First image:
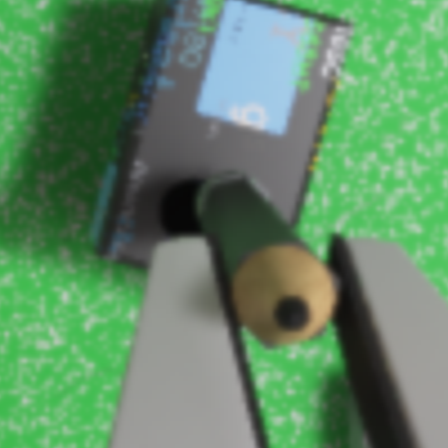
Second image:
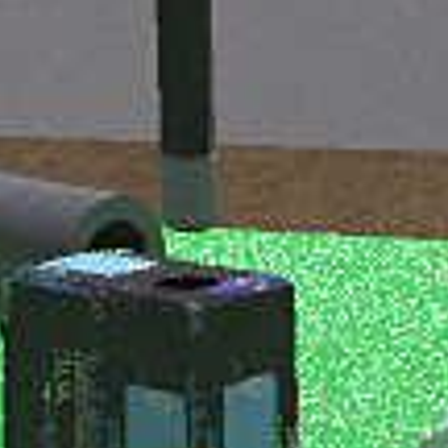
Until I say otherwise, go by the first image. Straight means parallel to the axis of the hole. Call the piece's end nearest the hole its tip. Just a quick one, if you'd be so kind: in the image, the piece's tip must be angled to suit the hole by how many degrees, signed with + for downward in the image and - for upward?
+2°
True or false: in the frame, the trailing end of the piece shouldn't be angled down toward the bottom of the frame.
True
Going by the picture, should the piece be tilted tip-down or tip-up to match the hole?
tip-down
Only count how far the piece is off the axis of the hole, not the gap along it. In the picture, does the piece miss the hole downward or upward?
It misses upward in the picture.
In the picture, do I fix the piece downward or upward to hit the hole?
Fix it downward in the picture.
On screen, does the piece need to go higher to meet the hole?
No
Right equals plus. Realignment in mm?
-4.8 mm
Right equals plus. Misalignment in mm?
4.8 mm
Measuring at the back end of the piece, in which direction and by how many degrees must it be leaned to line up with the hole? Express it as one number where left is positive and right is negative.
-4°
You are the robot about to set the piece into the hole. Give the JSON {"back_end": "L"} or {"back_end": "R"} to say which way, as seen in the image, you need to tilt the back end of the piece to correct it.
{"back_end": "R"}
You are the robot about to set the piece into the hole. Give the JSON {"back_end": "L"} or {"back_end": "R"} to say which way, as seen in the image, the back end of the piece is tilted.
{"back_end": "L"}
